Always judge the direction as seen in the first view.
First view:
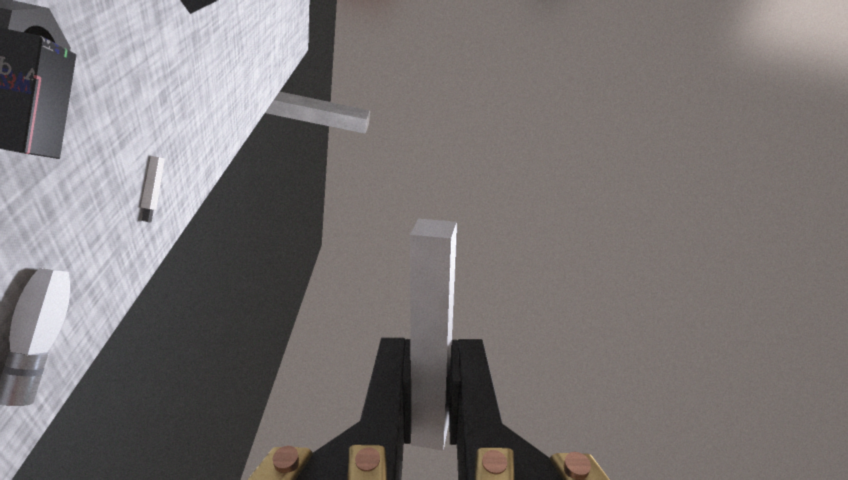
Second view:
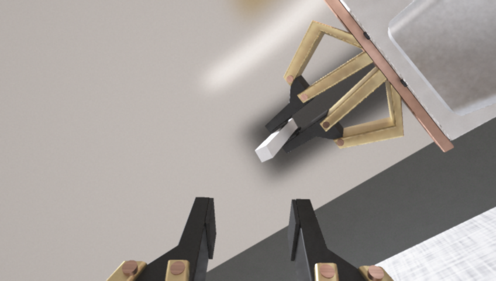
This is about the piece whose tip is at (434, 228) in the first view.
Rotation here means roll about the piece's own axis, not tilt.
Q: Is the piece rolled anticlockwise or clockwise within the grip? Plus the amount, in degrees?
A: clockwise, 10 degrees
